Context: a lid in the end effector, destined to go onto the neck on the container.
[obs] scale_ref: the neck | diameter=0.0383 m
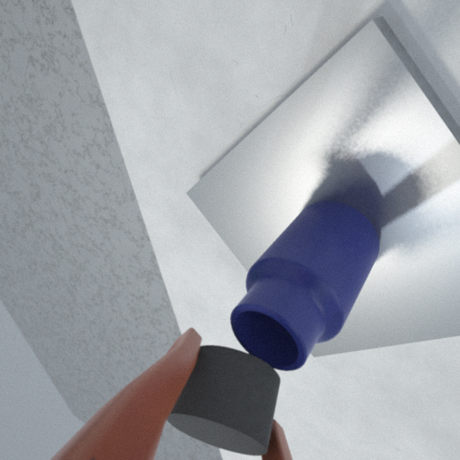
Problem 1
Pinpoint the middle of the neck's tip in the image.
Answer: (265, 339)
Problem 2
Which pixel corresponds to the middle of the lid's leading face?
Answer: (234, 368)
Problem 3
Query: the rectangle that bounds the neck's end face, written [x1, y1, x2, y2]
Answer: [230, 306, 304, 371]
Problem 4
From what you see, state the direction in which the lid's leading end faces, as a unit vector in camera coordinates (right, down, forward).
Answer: [0.28, -0.71, 0.64]
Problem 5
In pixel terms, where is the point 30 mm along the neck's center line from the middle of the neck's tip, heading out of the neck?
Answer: (227, 393)
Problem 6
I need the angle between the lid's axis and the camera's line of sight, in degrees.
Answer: 70
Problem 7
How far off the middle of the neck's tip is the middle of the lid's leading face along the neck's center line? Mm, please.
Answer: 9.5 mm
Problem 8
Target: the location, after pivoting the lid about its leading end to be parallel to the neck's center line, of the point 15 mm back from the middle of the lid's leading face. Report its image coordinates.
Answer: (215, 394)
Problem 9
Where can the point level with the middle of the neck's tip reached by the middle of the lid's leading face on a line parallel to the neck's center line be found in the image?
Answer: (245, 353)
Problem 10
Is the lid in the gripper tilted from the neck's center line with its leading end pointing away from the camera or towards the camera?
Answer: Towards
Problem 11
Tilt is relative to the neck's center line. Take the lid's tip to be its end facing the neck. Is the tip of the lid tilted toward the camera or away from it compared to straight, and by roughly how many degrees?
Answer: Toward the camera, 6°
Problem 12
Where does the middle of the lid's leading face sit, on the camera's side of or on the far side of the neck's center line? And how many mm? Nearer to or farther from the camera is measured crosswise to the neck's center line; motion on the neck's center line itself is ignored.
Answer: 20.4 mm to the far side
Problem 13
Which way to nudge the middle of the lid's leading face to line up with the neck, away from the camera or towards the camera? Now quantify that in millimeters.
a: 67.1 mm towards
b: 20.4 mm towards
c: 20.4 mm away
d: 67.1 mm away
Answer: b
